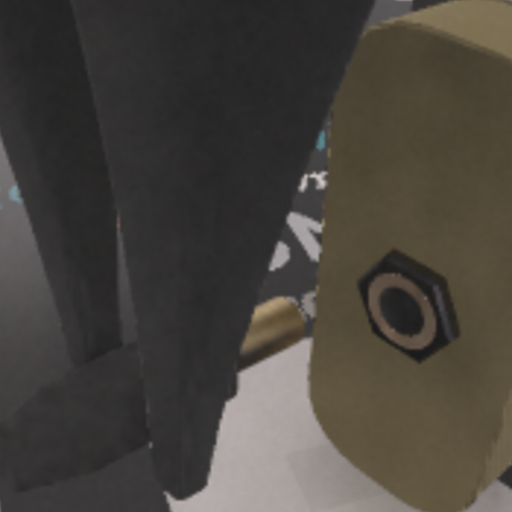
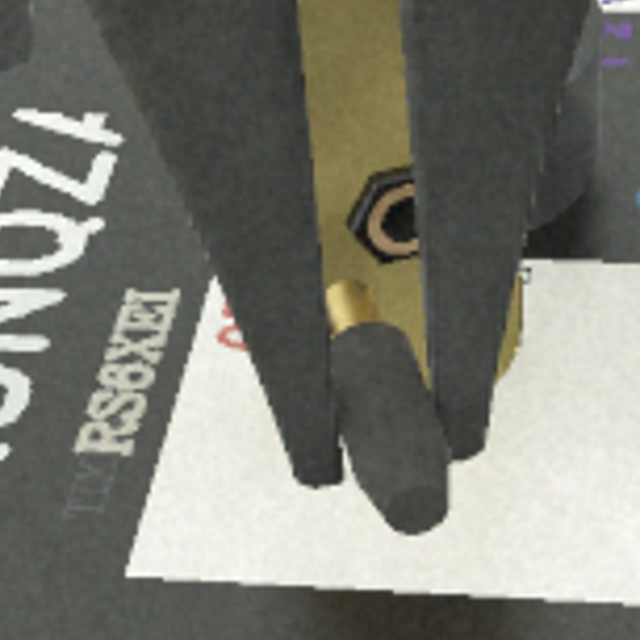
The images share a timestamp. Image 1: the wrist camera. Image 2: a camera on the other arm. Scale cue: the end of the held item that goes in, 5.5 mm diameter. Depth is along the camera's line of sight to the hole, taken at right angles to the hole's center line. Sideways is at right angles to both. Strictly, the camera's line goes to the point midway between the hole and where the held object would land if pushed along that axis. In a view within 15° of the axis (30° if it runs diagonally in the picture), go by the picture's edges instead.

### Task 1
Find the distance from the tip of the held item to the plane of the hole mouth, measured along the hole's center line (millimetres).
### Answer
6.5 mm
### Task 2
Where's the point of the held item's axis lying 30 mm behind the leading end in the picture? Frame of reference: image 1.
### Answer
(45, 440)
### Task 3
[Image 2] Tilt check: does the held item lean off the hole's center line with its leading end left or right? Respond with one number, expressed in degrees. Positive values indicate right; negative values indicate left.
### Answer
6
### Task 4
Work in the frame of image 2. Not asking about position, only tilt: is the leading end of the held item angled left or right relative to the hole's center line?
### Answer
right
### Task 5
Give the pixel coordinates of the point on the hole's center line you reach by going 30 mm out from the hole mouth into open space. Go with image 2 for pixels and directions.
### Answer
(508, 389)
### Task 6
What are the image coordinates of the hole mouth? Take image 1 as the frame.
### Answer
(401, 311)
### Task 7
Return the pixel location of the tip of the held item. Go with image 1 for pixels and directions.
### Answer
(292, 317)
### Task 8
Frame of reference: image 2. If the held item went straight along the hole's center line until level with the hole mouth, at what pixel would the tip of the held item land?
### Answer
(327, 261)
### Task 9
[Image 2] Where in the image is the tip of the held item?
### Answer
(346, 296)
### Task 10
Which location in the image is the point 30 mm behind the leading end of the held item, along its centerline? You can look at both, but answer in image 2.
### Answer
(406, 478)
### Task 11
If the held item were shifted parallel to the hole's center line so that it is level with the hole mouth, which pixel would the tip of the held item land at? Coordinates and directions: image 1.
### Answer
(331, 291)
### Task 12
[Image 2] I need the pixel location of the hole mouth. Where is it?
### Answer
(407, 219)
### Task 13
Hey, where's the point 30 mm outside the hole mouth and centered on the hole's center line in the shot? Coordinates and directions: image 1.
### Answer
(188, 468)
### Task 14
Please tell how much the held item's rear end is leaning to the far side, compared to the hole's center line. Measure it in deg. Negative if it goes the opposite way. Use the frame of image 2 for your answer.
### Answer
-4
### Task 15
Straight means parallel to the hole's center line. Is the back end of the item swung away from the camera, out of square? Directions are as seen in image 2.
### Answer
No
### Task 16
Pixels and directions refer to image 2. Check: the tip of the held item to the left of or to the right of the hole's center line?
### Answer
left
